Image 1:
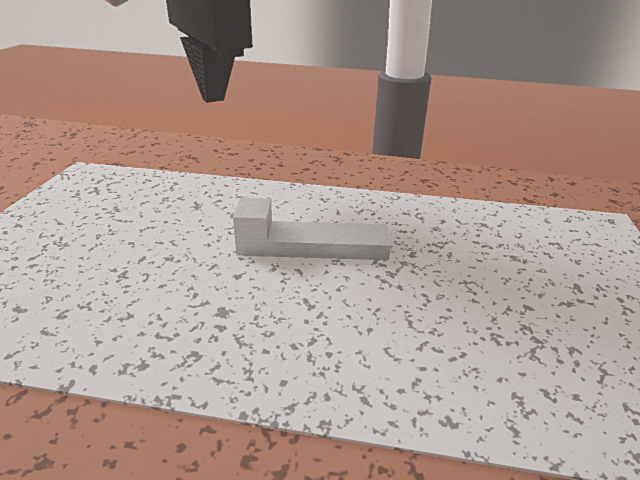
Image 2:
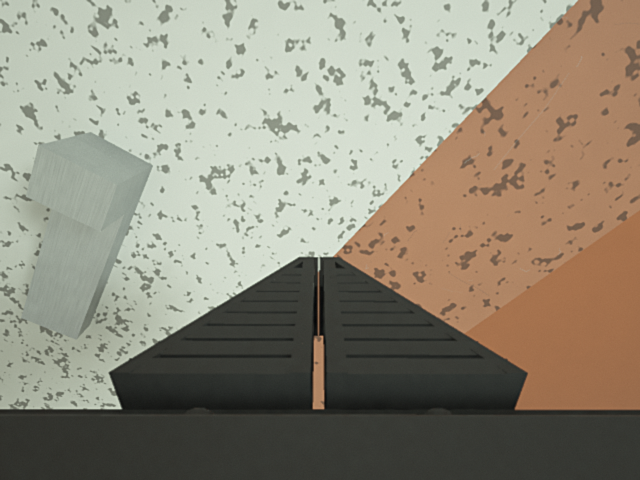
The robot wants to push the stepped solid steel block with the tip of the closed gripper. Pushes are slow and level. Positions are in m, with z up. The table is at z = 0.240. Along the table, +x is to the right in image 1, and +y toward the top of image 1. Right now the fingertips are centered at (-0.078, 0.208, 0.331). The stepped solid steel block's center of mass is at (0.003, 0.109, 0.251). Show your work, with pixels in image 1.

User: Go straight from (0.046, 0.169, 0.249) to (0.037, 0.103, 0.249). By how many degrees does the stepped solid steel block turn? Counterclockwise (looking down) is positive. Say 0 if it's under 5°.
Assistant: Center of mass: (299, 234)
Path: (347, 203) to (341, 241)
Looking along the push, its line passes 0.035 m left of the center of mass.
Pushing on the left turns it clockwise.
Answer: -27
